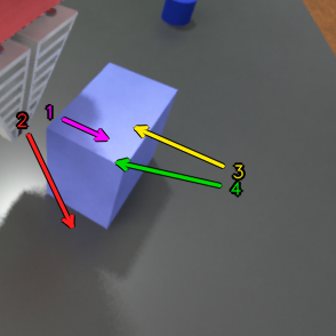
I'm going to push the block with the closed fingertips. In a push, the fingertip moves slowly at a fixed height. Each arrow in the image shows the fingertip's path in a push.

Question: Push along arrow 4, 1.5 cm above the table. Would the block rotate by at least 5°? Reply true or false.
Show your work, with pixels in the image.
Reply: The push goes from (219, 185) to (117, 162).
In the image, it goes mostly left.
The center of mass is at (108, 144). Projected to the push's height, it's at (105, 159).
The push's line passes through the center of mass.
Pushing left, through the center of mass, slides it with almost no turn.
Answer: false
